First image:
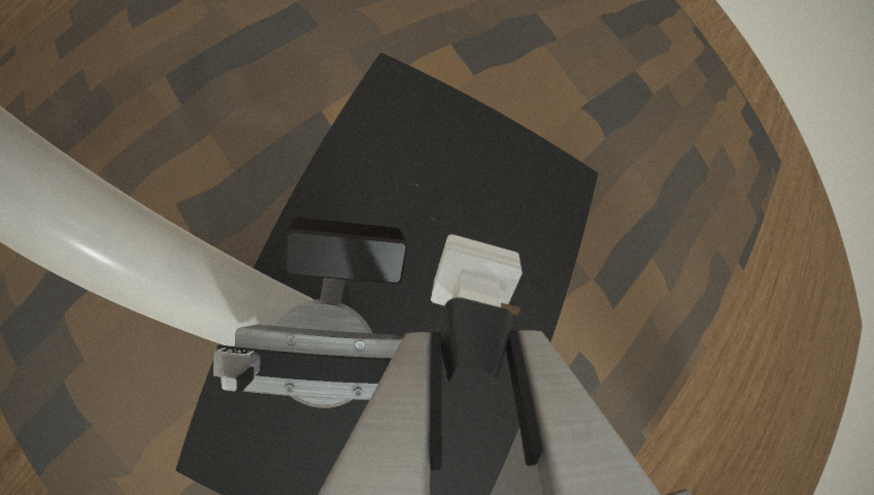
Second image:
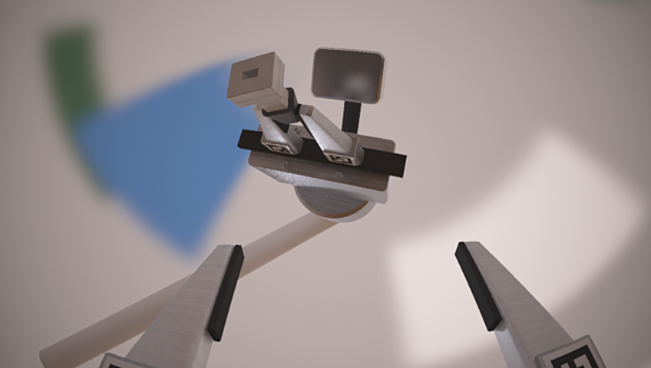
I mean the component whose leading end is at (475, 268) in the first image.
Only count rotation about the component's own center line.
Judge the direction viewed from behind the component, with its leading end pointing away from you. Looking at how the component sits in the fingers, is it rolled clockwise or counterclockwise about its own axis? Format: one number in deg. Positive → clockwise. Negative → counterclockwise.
14.7
